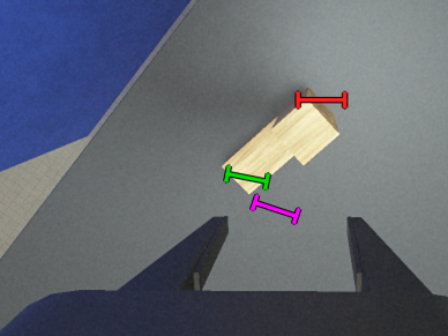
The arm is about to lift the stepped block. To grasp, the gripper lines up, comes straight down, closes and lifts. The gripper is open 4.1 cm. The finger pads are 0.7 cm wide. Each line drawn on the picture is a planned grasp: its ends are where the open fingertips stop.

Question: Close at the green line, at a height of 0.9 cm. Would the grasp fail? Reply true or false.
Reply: true
